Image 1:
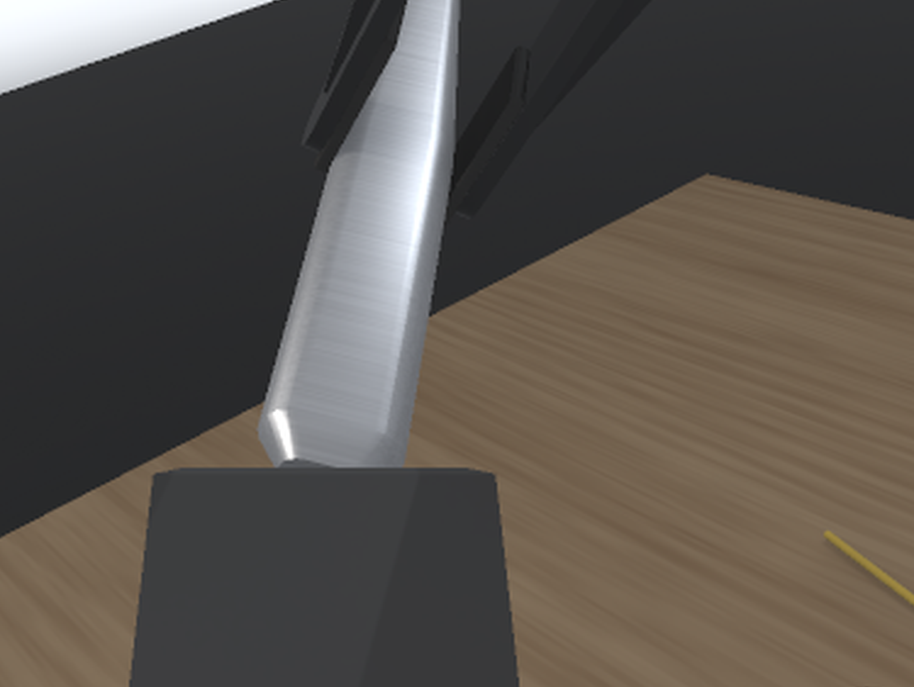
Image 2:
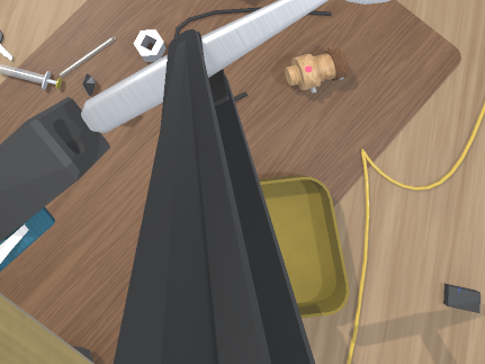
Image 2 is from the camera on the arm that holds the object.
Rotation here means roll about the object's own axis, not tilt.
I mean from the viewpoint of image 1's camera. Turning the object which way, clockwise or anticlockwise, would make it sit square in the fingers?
Clockwise
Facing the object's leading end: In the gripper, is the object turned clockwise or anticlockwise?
Anticlockwise
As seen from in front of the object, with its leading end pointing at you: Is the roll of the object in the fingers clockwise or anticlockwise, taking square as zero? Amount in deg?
14 degrees anticlockwise
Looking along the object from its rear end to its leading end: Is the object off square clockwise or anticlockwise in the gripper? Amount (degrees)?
14 degrees clockwise
